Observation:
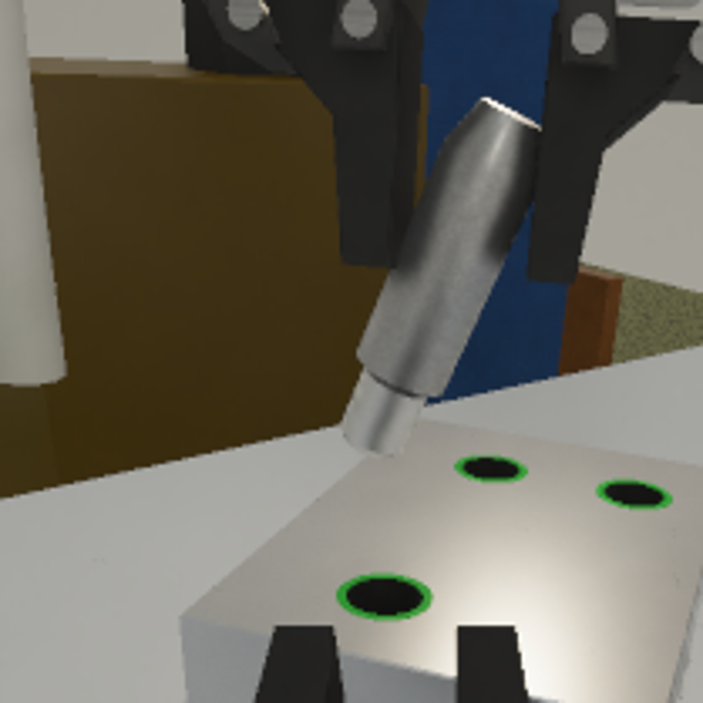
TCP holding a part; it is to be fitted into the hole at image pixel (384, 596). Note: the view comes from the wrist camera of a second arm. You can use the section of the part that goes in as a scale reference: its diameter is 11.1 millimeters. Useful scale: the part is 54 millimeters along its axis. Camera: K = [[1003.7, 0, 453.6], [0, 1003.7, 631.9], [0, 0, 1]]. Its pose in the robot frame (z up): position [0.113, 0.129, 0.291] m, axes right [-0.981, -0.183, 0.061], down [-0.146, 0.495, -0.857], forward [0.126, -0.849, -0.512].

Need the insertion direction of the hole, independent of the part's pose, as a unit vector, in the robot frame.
[0.00, 0.00, -1.00]

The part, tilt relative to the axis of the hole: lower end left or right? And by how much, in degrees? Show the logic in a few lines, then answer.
Lower end at [367, 446]
50 mm back along its center line: [499, 145]
If it were straight, that would be at [373, 109]
The difference has a component of 126.6 px right
At about 7.04 px/mm, that's 126.6 / 7.04 = 18.0 mm
Its rear end leans asin(18.0 / 50) = 21° that way, so its lower end points left
=> Left, 21°

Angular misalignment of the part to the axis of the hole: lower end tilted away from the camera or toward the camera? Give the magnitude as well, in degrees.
Away, 3°

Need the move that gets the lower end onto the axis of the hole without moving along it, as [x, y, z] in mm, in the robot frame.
[-9.4, 24.5, 0.0]

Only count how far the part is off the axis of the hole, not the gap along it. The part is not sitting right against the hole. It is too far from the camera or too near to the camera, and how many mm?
Too far from the camera, by 26.0 mm.

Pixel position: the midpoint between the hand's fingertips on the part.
[463, 274]

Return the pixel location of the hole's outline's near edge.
[384, 615]

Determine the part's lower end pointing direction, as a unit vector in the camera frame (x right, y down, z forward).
[-0.42, 0.76, 0.49]

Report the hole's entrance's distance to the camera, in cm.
15.3 cm

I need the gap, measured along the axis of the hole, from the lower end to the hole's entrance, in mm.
14.1 mm

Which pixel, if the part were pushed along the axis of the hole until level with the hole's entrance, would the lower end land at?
[366, 523]
